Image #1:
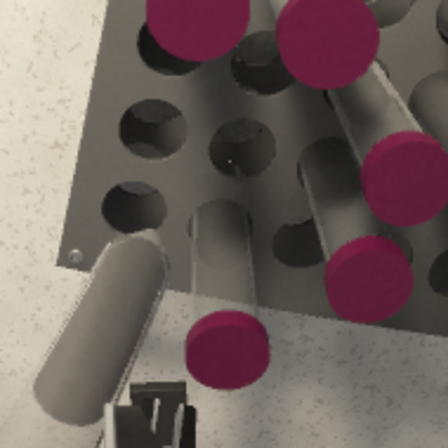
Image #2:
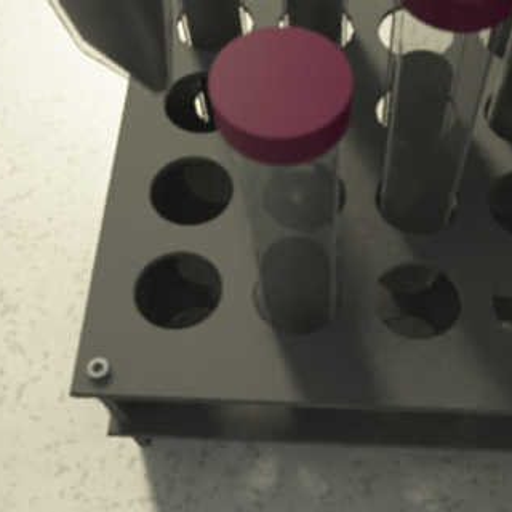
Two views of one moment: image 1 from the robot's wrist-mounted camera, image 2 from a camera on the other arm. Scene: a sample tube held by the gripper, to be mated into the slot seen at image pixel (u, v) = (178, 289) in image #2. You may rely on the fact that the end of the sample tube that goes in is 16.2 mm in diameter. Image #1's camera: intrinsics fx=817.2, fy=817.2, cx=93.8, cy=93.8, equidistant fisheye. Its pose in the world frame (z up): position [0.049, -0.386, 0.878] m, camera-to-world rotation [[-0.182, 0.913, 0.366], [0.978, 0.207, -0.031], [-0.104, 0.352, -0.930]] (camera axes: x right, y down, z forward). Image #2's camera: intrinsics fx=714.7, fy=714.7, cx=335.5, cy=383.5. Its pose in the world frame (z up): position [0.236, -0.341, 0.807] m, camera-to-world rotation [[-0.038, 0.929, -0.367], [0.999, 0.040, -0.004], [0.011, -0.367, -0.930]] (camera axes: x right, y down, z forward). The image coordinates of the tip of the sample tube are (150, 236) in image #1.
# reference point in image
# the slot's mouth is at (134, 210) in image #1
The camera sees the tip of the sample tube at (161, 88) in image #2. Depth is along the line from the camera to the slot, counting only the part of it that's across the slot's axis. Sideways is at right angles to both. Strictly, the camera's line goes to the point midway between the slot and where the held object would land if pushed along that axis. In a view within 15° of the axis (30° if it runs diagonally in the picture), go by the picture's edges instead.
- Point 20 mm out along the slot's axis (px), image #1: (129, 246)
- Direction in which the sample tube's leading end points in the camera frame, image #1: [0.29, -0.33, 0.90]
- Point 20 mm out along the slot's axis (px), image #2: (157, 237)
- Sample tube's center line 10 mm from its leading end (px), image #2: (135, 41)
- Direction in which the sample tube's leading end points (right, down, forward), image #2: [0.18, 0.35, 0.92]
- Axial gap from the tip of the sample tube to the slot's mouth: 40.3 mm
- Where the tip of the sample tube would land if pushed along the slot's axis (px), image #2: (200, 225)
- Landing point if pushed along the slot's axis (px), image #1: (156, 162)
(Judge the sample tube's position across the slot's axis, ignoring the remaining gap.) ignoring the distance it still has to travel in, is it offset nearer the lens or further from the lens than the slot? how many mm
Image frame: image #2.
further from the lens, 14.0 mm
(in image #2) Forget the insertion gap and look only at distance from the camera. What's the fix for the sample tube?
Move it toward the camera.
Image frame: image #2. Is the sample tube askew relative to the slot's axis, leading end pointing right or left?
Right
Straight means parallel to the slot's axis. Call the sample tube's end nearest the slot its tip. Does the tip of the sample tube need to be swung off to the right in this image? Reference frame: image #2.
No.
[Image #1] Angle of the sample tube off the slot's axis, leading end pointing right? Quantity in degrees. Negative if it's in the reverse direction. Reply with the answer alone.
11
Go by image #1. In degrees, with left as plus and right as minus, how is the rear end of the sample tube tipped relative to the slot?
+11°
